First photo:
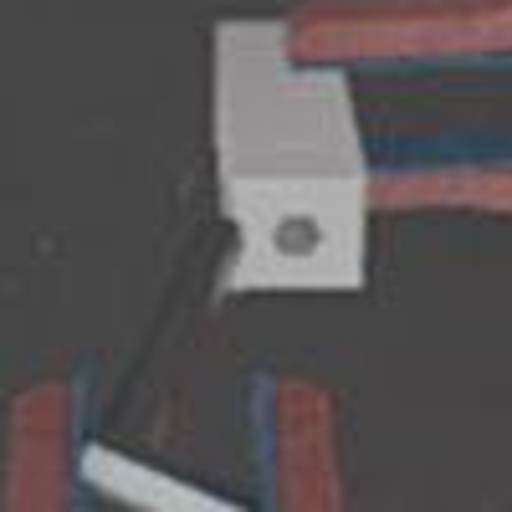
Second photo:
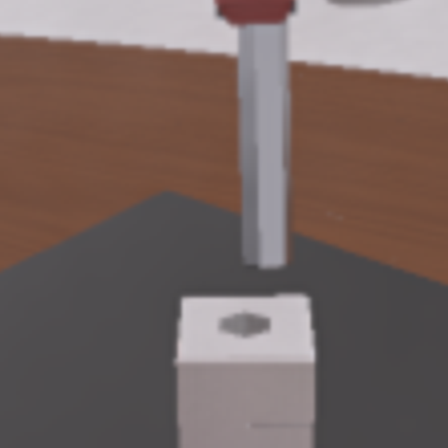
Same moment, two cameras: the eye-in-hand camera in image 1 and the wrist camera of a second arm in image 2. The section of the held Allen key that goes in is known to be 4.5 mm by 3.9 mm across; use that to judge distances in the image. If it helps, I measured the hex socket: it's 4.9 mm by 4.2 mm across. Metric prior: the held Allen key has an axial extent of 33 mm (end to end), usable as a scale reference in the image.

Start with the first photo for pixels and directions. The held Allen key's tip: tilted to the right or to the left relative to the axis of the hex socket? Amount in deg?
right, 16°
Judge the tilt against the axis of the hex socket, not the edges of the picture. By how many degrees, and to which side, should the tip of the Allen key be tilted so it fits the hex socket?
16° to the left
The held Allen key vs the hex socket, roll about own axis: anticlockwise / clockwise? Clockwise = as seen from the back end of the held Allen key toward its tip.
clockwise
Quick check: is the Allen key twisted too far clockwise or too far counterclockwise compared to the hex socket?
clockwise
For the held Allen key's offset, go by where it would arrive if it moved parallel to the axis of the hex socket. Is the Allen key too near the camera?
Yes
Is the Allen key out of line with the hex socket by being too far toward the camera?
Yes
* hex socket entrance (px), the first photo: [296, 236]
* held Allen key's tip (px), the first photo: [222, 232]
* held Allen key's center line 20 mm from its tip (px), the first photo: [159, 372]
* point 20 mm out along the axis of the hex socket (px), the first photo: [316, 374]
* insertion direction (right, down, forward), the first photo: [0.04, -0.45, 0.89]
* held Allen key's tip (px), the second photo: [268, 265]
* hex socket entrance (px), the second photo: [245, 324]
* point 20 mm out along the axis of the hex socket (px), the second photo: [243, 93]
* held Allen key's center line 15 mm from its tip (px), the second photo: [264, 93]
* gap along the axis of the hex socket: 2.5 mm
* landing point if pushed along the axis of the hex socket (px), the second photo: [268, 290]
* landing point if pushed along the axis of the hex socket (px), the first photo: [221, 217]
